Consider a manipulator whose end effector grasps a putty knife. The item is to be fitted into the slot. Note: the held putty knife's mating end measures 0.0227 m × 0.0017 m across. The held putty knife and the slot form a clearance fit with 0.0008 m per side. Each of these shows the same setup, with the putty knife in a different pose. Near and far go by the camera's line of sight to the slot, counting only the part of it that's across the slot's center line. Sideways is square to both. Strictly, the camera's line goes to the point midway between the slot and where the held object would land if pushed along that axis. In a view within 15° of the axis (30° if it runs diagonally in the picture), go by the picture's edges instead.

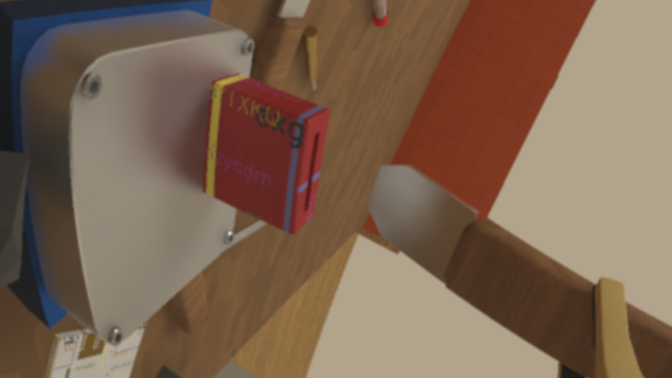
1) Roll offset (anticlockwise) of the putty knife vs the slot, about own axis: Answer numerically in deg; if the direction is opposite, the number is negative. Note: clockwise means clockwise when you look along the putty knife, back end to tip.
-2

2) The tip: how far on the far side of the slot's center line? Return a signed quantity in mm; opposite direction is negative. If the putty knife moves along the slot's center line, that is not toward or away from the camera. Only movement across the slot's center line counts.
1.3

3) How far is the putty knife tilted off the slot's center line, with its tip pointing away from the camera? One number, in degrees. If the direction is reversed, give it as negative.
17

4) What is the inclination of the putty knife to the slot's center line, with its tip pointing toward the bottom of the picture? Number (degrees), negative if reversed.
-16

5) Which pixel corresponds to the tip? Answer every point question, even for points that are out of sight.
(374, 185)

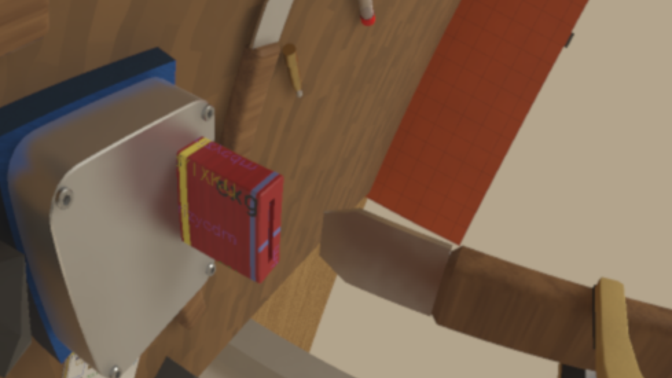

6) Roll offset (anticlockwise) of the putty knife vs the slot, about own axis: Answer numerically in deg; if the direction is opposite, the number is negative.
2

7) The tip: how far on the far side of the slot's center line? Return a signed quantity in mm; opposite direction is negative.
-33.5

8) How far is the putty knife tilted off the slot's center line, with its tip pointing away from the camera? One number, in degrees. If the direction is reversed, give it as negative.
-1

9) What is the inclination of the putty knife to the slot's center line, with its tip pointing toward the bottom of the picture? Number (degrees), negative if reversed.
-1

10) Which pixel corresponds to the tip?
(321, 233)

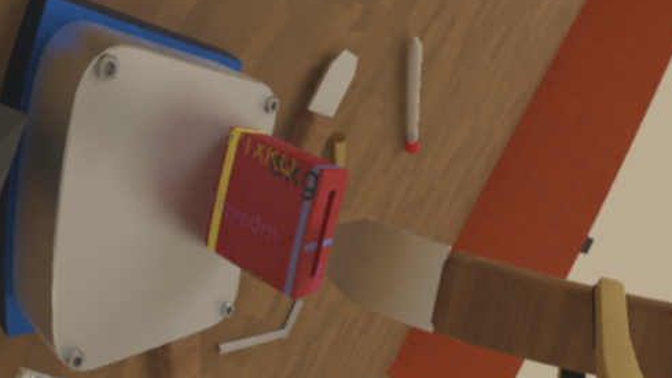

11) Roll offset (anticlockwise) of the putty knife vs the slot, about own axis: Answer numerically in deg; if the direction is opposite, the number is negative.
1

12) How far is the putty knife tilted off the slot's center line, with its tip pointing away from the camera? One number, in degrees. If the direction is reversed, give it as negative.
-1

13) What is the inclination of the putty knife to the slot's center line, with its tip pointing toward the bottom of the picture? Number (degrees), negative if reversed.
3

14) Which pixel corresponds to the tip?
(330, 250)

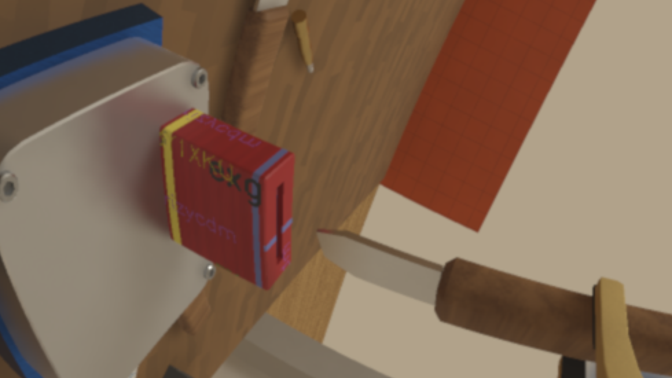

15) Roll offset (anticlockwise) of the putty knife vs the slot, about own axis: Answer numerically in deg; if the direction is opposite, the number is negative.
25

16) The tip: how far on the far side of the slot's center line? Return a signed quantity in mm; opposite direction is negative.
0.2

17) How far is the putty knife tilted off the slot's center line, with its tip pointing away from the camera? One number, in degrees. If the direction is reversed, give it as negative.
0

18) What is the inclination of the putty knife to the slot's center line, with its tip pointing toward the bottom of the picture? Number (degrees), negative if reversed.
0

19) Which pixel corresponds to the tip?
(321, 243)

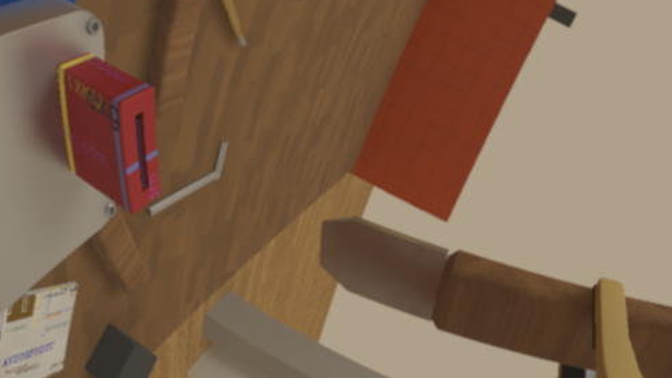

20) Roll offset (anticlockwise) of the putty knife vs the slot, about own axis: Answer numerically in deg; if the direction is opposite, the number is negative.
0

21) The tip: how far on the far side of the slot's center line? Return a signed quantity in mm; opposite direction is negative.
0.0

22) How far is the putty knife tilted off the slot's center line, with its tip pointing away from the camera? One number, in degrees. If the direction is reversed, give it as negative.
0

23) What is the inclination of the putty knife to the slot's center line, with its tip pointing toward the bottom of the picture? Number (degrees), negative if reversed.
0

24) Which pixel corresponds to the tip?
(321, 243)

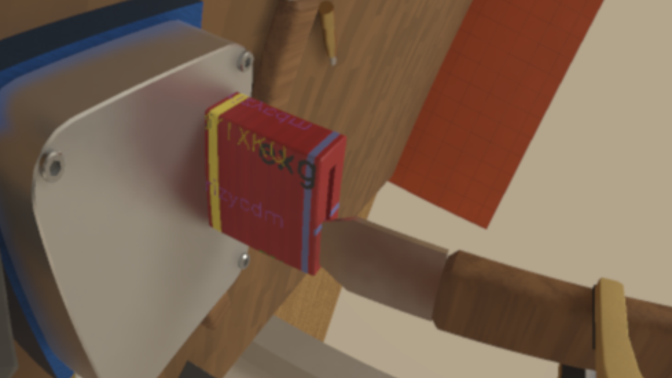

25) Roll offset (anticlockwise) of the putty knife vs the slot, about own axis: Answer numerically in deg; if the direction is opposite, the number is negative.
0

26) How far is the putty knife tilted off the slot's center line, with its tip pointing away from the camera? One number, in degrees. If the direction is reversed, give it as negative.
0

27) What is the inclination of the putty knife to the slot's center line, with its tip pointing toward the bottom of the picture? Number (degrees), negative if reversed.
0

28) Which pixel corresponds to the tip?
(321, 243)

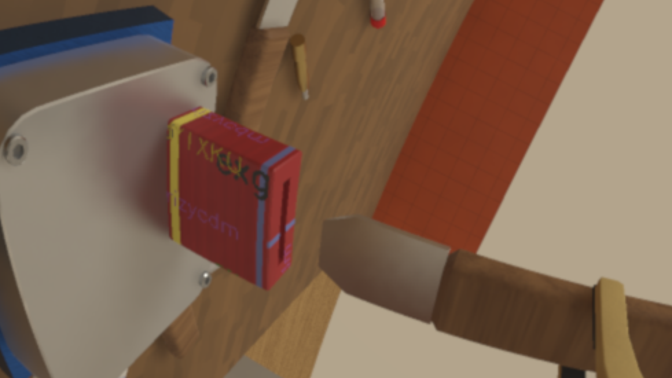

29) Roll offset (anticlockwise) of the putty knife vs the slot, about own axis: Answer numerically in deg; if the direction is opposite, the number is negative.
0

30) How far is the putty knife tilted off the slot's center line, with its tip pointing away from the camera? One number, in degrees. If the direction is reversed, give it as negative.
0

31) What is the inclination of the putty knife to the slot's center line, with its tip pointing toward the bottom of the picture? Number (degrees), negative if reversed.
0

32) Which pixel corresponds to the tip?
(321, 243)
